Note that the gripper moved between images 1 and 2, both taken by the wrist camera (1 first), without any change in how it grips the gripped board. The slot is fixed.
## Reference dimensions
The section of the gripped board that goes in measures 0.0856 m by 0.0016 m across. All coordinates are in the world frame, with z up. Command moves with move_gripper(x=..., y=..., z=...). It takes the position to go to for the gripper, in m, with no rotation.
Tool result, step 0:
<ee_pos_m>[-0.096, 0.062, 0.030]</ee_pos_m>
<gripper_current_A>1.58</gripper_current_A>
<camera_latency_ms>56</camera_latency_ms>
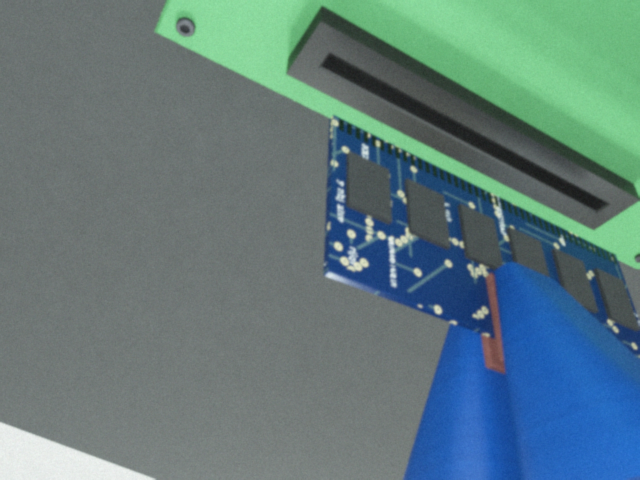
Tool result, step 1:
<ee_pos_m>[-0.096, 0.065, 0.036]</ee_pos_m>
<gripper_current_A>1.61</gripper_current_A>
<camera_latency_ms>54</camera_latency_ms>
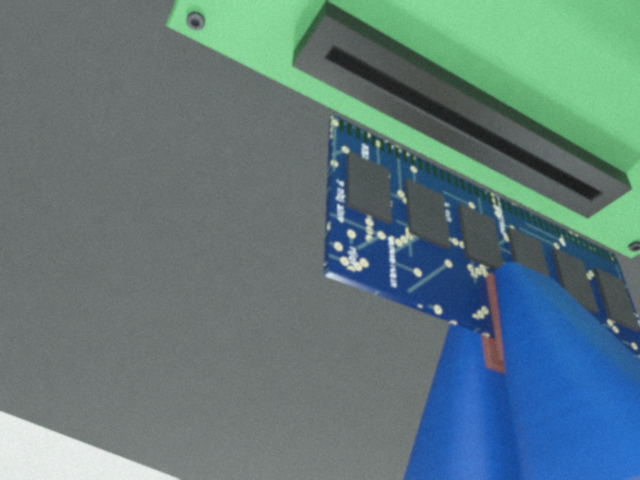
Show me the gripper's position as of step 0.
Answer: [-0.096, 0.062, 0.030]
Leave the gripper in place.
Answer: move_gripper(x=-0.096, y=0.065, z=0.036)
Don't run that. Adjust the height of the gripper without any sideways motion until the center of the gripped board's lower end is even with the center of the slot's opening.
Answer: move_gripper(x=-0.096, y=0.065, z=0.015)
